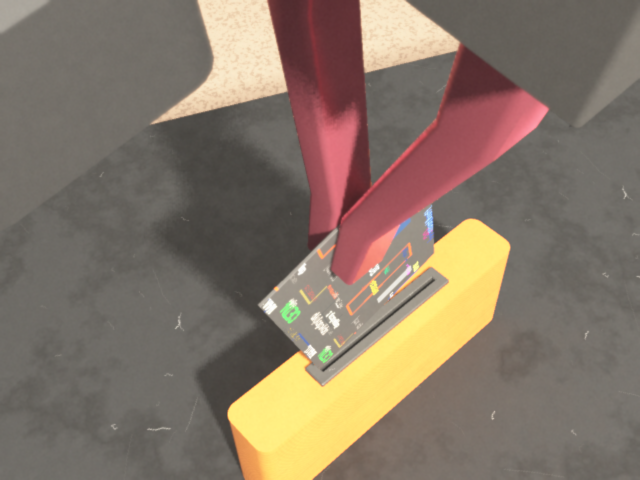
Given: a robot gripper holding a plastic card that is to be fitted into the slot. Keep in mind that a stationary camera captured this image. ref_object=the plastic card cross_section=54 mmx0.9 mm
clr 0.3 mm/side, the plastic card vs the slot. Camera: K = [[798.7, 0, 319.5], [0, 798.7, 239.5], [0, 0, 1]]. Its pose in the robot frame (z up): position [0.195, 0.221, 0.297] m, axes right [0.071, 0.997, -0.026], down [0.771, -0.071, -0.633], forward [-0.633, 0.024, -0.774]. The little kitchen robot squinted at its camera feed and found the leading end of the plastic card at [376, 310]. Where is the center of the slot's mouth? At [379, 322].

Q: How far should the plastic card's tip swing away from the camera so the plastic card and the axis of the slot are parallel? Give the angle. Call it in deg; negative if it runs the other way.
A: -21

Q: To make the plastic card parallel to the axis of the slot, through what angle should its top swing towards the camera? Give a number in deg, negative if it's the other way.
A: -21

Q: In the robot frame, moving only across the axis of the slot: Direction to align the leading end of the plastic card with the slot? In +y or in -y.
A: +y

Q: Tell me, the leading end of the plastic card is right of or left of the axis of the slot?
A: Left

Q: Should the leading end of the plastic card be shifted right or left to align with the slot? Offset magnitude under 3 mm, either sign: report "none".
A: none

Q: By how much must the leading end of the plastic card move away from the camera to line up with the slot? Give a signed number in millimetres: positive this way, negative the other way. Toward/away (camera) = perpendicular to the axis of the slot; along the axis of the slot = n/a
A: 4.3

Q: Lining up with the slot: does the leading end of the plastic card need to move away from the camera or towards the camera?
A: Away

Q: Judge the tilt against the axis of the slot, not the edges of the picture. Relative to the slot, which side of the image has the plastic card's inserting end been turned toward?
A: Right

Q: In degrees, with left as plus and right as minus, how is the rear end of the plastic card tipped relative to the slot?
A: +6°

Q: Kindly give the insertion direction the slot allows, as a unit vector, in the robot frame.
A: [0.00, 0.00, -1.00]

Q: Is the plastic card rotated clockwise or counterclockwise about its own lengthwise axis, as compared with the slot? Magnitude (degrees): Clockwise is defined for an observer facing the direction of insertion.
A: 0°

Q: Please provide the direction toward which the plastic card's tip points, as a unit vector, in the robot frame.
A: [-0.34, 0.15, -0.93]

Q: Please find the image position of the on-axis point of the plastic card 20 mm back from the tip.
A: [371, 294]

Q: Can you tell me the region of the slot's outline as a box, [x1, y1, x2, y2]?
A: [321, 278, 433, 369]

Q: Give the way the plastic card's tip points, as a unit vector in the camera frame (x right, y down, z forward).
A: [0.15, 0.31, 0.94]

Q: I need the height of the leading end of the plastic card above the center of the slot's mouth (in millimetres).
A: 13.6

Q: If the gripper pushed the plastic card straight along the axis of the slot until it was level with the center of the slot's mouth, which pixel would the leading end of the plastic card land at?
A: [375, 332]

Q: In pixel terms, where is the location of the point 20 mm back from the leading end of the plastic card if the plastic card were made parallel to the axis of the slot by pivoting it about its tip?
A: [378, 273]
